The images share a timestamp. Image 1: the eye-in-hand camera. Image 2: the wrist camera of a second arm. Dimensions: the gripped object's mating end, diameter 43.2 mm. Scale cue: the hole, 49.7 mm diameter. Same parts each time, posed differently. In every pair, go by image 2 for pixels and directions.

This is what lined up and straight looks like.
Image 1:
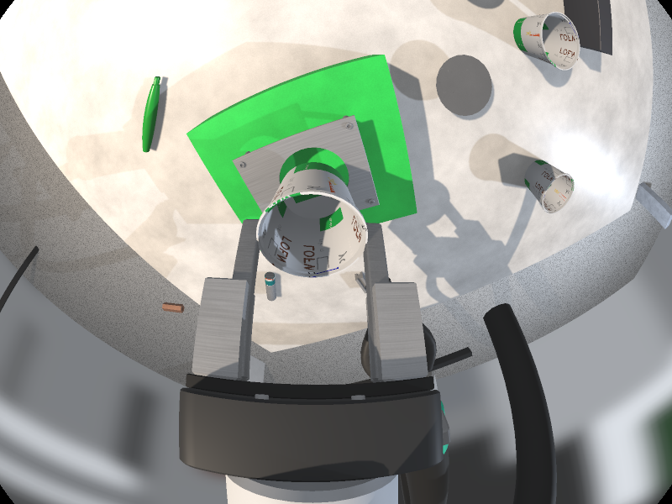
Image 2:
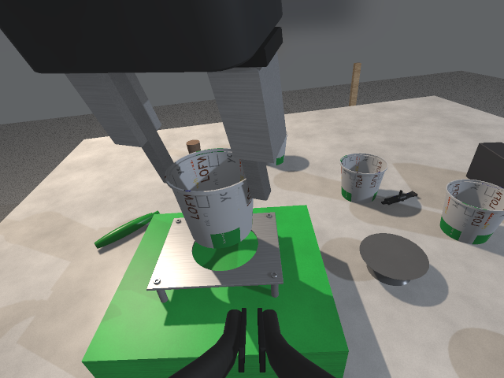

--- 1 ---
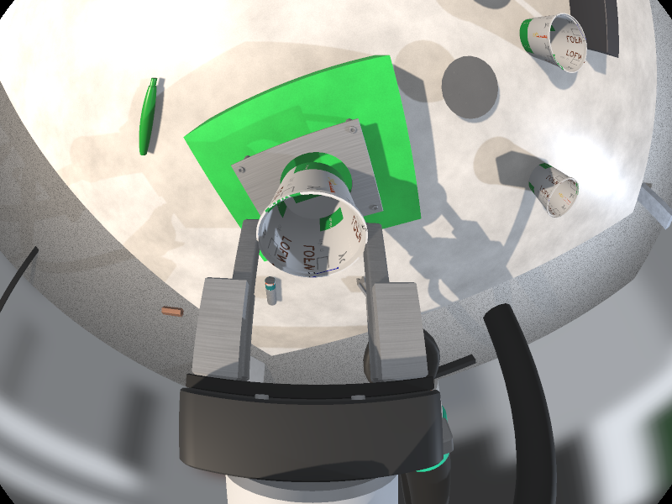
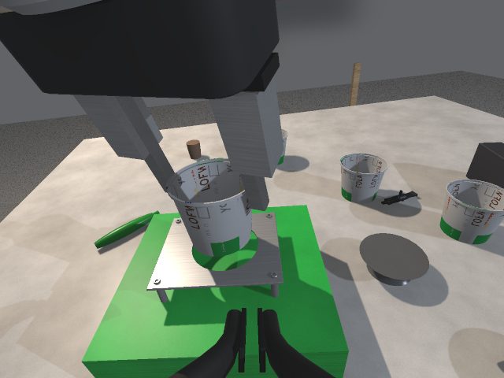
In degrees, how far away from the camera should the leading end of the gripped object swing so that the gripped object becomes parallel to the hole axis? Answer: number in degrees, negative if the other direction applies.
0
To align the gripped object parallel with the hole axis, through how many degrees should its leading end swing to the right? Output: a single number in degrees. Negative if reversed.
0
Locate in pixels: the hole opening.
(225, 244)
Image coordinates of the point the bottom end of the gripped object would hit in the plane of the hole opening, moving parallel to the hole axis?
(223, 243)

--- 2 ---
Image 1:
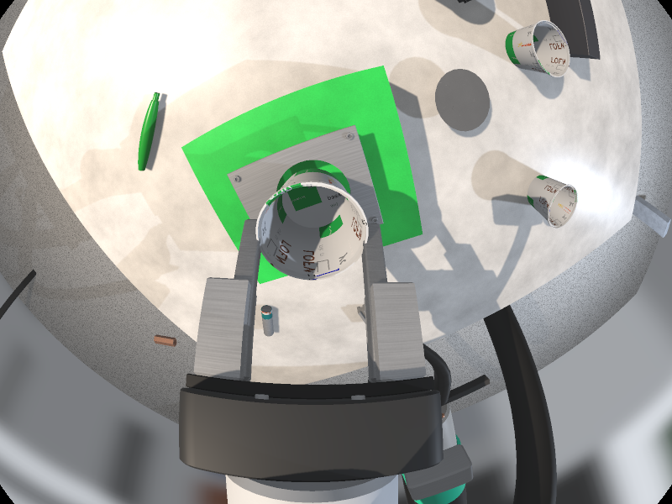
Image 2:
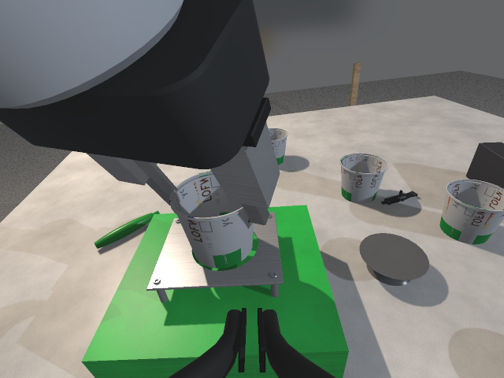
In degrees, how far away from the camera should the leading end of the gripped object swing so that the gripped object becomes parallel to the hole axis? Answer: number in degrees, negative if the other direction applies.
0
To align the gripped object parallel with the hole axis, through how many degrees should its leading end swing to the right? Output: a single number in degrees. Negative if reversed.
0
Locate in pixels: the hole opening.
(225, 244)
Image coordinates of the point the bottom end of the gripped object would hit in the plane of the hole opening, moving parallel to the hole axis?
(223, 246)
